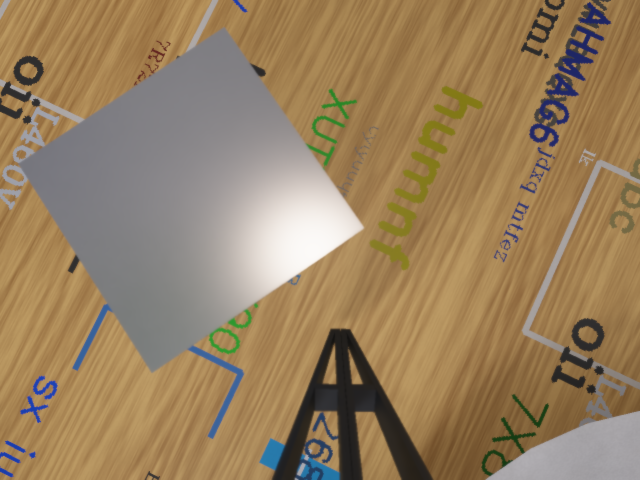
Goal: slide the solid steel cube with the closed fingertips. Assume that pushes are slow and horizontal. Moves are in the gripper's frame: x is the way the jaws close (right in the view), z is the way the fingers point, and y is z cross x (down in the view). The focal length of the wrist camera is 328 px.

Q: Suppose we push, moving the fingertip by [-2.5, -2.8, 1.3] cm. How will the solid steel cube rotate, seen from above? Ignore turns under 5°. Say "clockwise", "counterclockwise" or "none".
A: none

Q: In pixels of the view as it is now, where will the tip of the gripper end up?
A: [272, 248]

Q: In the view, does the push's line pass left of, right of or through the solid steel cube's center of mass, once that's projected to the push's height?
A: Through it
